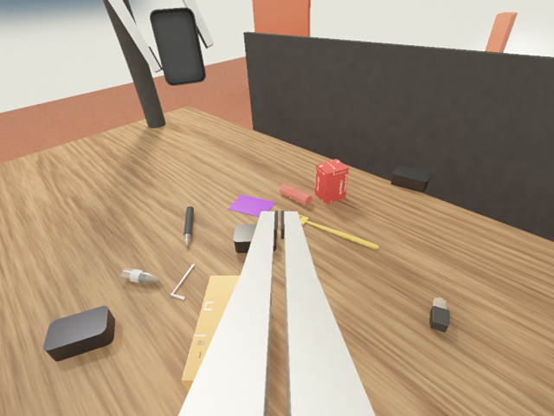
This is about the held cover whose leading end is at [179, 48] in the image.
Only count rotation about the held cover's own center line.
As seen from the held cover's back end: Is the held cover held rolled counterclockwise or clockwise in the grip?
counterclockwise

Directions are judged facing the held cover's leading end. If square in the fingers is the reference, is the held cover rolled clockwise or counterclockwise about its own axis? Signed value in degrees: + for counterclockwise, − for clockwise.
-17
